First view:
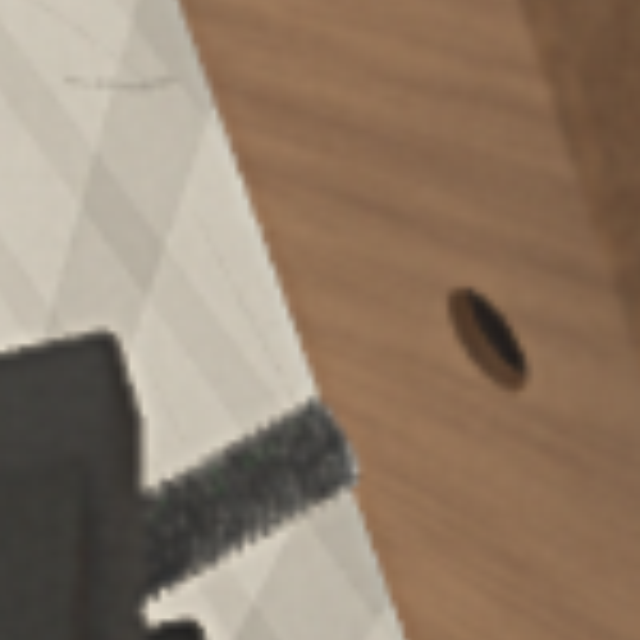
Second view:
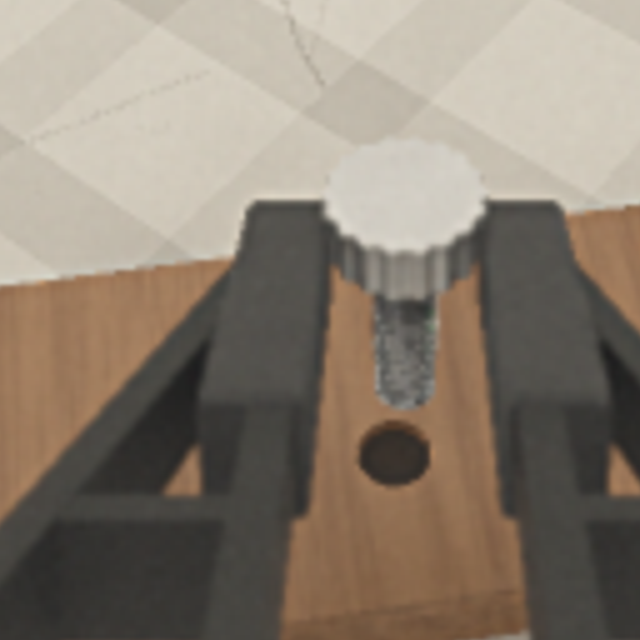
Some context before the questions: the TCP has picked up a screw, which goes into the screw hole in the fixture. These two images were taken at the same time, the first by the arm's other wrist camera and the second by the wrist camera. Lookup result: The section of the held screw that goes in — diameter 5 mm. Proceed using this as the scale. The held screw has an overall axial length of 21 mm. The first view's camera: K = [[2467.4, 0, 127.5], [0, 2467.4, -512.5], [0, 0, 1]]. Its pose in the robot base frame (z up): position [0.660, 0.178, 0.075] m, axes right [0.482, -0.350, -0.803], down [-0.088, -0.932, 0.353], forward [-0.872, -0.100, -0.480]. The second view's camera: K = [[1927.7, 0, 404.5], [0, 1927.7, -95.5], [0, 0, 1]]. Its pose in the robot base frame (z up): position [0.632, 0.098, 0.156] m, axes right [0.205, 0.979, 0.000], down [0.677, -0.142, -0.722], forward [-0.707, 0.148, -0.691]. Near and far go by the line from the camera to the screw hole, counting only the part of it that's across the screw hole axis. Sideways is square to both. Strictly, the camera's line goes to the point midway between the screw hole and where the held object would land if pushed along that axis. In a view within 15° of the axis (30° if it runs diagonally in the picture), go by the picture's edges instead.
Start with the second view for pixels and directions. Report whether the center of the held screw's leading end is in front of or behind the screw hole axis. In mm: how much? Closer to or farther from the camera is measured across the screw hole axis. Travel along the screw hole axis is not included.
1 mm in front
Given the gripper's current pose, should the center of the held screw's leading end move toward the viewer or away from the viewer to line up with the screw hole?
Away
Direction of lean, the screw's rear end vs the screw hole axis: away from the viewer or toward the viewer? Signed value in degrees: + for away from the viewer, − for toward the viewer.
+8
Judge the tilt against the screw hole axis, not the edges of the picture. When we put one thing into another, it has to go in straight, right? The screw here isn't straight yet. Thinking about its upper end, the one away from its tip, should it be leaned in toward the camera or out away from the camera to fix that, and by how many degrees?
In toward the camera, 8 degrees.
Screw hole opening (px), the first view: (487, 339)
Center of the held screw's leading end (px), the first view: (335, 440)
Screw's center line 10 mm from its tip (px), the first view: (168, 534)
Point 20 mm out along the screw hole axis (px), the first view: (195, 545)
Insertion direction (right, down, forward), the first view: [0.80, -0.35, 0.48]
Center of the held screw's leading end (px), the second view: (405, 387)
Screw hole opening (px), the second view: (394, 453)
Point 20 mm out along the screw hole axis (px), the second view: (393, 315)
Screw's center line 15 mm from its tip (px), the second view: (404, 253)
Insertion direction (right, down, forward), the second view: [0.00, 0.72, 0.69]
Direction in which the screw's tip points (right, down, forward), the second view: [0.00, 0.81, 0.58]
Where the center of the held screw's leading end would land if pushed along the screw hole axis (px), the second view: (405, 460)
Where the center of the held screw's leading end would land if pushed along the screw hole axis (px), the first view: (492, 330)
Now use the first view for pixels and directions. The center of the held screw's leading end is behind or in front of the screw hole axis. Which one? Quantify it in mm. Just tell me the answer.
1 mm in front
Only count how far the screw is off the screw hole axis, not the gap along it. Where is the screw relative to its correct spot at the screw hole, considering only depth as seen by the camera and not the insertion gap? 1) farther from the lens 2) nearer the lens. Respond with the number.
2
